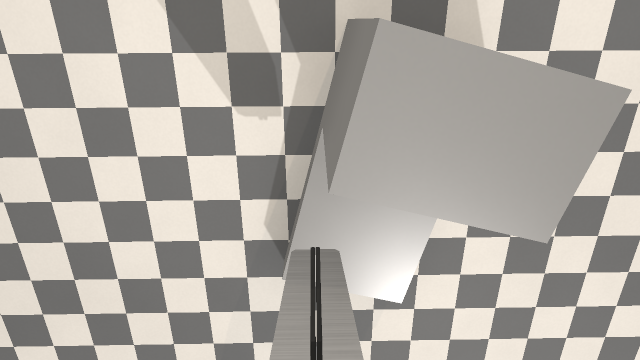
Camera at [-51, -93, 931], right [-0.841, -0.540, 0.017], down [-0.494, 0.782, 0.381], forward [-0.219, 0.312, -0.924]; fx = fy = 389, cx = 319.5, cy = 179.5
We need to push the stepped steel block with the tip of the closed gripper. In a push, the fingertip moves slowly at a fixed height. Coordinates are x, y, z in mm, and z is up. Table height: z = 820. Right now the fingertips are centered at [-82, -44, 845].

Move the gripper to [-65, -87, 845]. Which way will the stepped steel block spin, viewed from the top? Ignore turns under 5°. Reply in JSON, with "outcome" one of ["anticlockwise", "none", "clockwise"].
{"outcome": "clockwise"}

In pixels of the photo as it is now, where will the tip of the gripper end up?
[354, 82]

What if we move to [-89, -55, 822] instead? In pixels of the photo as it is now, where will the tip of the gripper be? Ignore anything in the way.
[351, 202]

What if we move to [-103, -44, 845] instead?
[379, 293]
